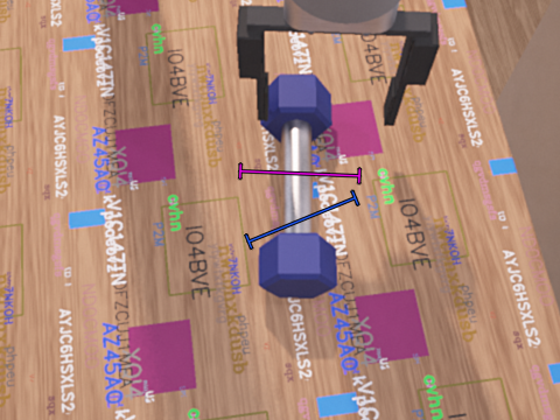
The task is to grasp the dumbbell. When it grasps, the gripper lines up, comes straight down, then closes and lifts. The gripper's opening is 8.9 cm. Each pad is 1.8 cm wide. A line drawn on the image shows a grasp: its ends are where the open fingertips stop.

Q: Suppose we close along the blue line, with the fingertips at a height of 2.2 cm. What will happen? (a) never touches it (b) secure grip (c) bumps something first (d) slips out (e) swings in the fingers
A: e
